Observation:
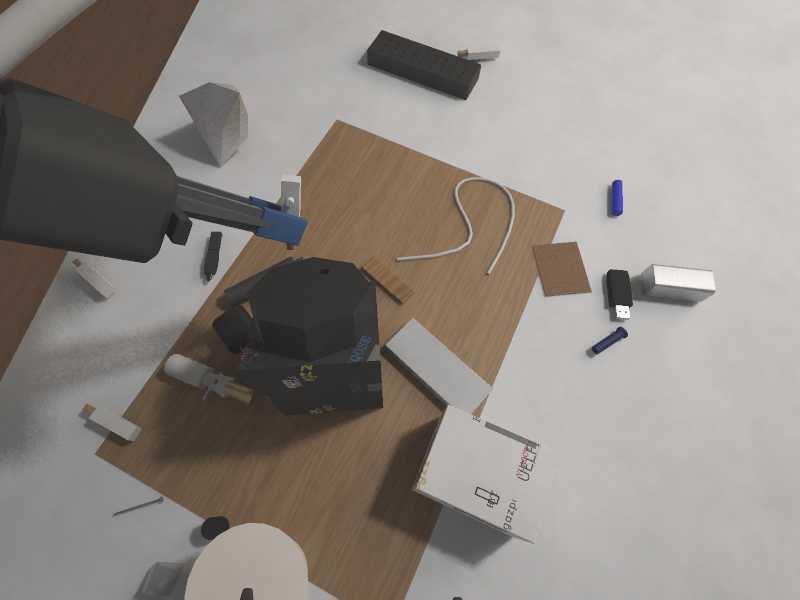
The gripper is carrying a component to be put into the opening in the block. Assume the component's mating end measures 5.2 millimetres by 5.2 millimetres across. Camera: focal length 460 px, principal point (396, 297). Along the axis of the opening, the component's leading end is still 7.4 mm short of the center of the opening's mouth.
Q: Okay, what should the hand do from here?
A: Tilt the component's tail end 9 deg to the left and 3 deg further from the camera, pivoting on its leading end. Move the component 18.6 mm to the right and 23.1 mm nearer to the camera. Then push it straight in.
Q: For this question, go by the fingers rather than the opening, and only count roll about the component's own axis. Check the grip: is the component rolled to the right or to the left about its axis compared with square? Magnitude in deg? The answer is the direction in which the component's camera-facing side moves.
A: Hard to tell from this view: probably between 78 deg left and 24 deg left. A closer look or another angle would help.
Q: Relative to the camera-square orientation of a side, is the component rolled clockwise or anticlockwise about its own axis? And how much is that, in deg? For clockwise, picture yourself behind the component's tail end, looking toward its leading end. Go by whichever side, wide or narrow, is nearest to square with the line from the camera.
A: Can't tell exactly from this view: somewhere between 26 deg clockwise and 28 deg anticlockwise. I'd look again from closer, or from another side.
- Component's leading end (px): (290, 247)
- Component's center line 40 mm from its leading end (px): (290, 191)
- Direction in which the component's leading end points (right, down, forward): [-0.14, 0.79, 0.59]
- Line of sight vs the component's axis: 58 deg
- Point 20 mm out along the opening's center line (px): (319, 244)
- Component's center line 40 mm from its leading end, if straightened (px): (280, 191)
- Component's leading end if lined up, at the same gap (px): (322, 261)
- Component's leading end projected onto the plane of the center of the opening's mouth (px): (292, 257)
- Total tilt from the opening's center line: 10 deg
